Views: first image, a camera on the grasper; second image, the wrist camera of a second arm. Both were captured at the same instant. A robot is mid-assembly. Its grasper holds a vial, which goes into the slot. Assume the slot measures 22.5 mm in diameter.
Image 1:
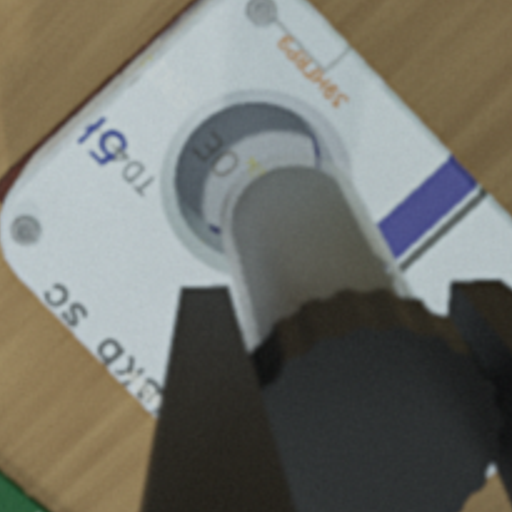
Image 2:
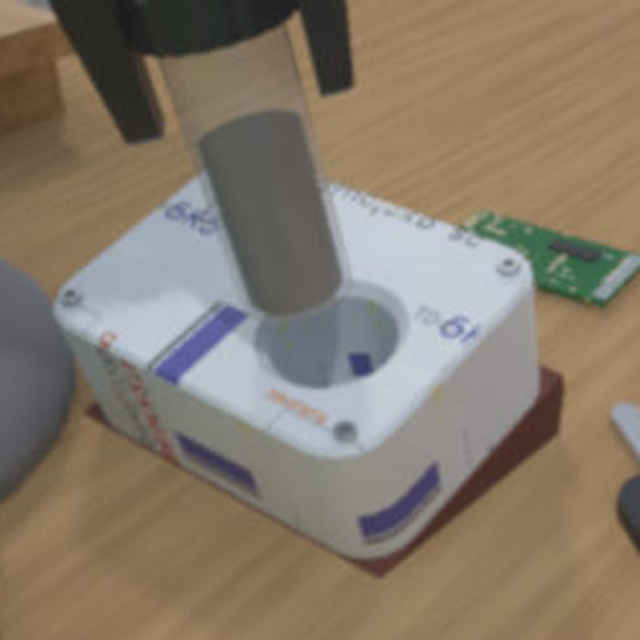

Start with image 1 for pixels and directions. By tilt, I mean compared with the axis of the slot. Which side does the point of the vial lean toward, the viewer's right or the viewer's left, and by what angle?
The viewer's left, 2°
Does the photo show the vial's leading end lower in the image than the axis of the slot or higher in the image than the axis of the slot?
lower
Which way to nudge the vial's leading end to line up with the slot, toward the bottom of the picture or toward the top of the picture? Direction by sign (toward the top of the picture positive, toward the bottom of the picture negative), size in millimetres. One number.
3
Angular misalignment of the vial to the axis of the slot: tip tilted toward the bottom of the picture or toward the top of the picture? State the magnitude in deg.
13° up
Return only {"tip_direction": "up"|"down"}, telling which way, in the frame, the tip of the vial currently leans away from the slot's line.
{"tip_direction": "up"}
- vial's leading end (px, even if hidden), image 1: (289, 215)
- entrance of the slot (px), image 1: (256, 184)
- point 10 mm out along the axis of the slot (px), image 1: (264, 198)
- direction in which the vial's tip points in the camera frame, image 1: [-0.02, -0.29, 0.96]
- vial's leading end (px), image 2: (299, 297)
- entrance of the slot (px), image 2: (331, 332)
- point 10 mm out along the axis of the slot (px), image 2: (318, 284)
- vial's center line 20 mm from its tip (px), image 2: (263, 178)
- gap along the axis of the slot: 6 mm
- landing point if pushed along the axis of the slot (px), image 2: (306, 324)
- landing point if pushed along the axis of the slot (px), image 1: (284, 207)
